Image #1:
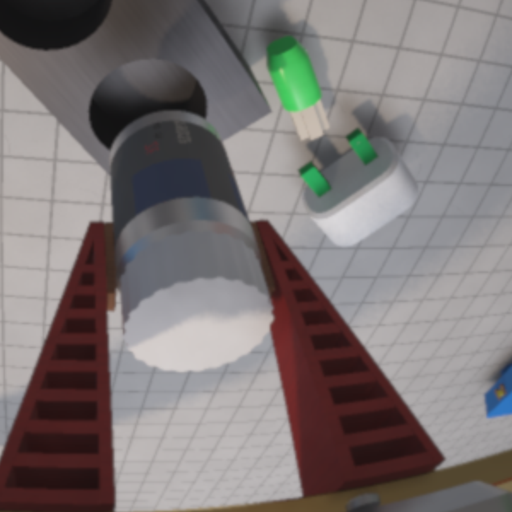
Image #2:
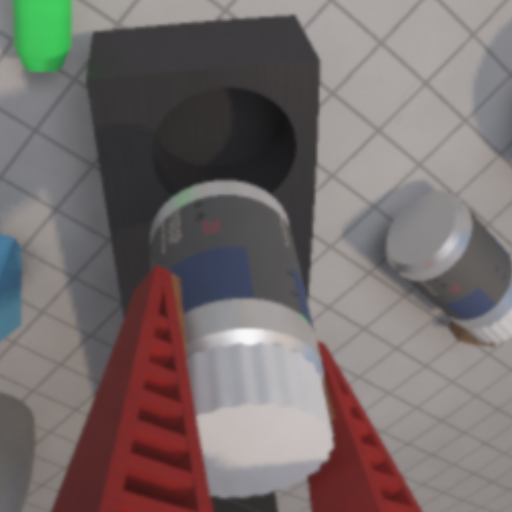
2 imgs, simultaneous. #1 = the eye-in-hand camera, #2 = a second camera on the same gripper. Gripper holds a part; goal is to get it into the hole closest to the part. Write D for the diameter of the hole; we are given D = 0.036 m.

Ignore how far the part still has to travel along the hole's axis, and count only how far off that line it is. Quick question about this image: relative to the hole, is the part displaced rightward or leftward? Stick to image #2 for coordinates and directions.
It's displaced leftward.
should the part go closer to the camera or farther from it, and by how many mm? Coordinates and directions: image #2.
closer to the camera, 2 mm
